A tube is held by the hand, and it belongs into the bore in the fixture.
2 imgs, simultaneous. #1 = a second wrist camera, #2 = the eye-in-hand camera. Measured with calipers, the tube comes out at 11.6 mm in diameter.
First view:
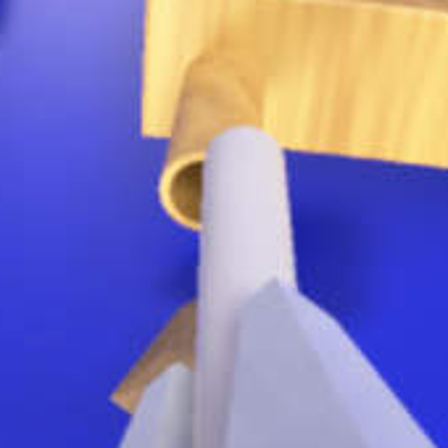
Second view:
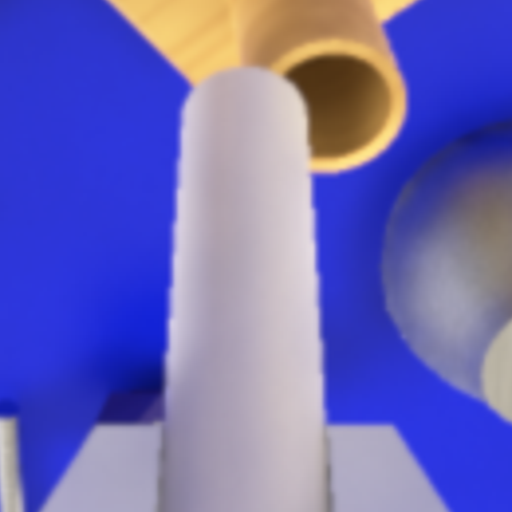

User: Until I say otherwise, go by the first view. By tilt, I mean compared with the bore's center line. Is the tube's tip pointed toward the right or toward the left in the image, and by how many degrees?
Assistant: Toward the left, 3°
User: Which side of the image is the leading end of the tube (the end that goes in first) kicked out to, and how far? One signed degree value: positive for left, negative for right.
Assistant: 3°
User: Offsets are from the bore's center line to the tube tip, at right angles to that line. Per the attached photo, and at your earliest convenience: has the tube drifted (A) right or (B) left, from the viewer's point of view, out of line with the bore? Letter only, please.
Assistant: A
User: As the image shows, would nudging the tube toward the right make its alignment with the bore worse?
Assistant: Yes
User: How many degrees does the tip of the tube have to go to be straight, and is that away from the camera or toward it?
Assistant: 5°, toward the camera
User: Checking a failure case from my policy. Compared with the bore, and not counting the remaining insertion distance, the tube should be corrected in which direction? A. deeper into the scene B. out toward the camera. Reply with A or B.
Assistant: A
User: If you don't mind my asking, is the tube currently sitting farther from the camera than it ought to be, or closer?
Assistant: closer
